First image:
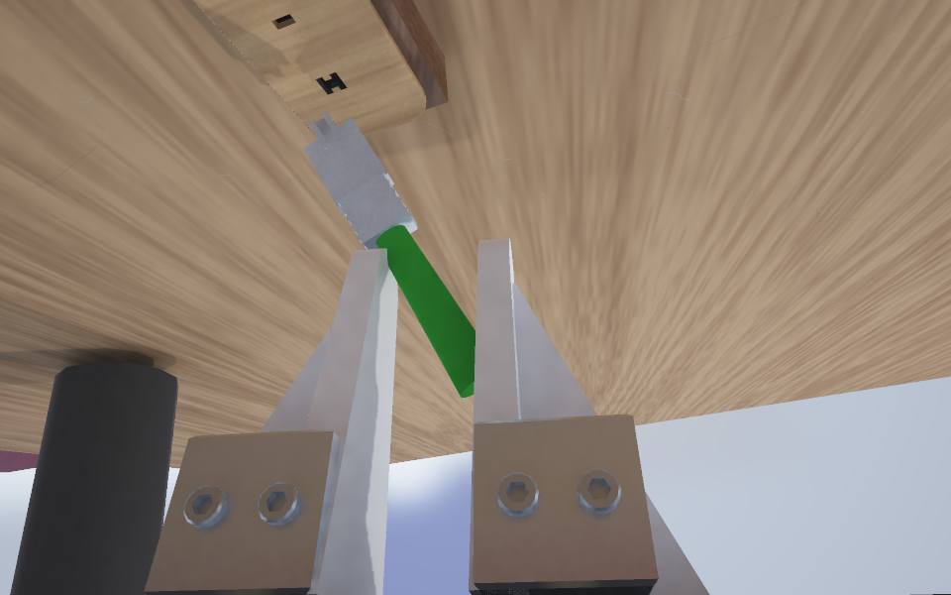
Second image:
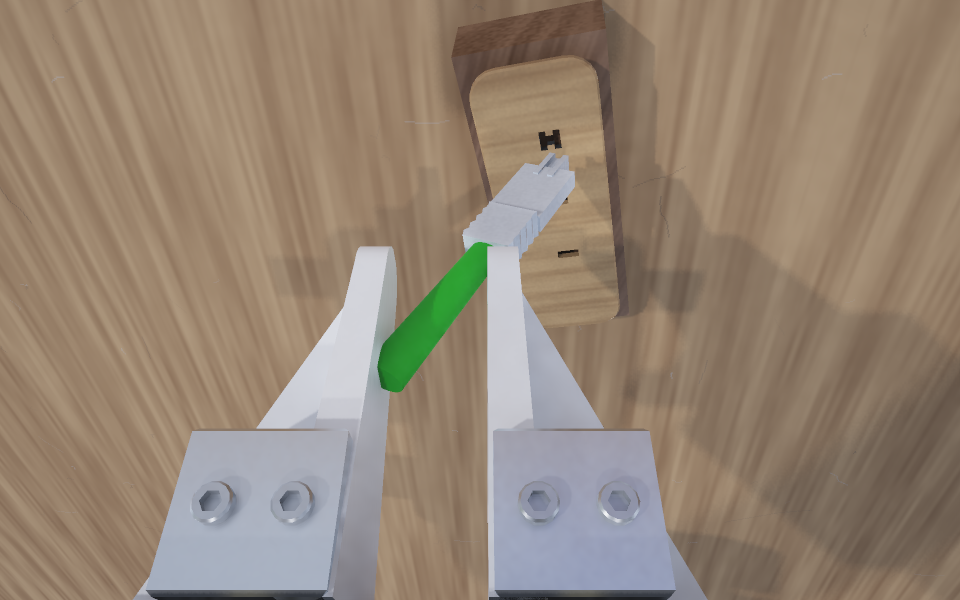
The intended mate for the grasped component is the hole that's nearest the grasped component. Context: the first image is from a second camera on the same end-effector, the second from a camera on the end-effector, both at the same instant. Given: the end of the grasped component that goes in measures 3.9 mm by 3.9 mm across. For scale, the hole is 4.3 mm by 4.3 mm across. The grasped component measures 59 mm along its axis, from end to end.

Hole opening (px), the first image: (331, 83)
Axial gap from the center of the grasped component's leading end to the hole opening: 9.0 mm
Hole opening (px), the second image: (550, 140)
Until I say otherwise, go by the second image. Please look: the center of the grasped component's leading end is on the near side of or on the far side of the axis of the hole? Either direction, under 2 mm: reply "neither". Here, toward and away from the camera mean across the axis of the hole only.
neither
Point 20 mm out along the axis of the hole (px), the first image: (331, 168)
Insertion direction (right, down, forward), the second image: [0.08, -0.69, 0.72]
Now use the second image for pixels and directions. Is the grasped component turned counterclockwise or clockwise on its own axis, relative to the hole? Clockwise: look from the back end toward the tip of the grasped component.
Clockwise
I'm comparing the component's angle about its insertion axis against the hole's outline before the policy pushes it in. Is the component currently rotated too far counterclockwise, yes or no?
No.
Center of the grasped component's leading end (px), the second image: (559, 162)
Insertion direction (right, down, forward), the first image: [-0.10, -0.90, 0.43]
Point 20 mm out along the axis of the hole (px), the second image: (549, 195)
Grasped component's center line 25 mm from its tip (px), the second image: (499, 235)
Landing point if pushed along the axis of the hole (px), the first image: (322, 86)
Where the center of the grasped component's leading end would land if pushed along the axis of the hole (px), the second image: (559, 139)
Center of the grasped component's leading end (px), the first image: (321, 122)
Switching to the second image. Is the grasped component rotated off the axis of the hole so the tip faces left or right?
Right
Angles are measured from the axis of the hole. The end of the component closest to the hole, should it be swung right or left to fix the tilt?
It should be swung left.
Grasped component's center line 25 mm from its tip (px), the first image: (379, 216)
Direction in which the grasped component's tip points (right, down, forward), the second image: [0.48, -0.63, 0.61]
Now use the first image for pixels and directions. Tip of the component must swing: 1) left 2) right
2
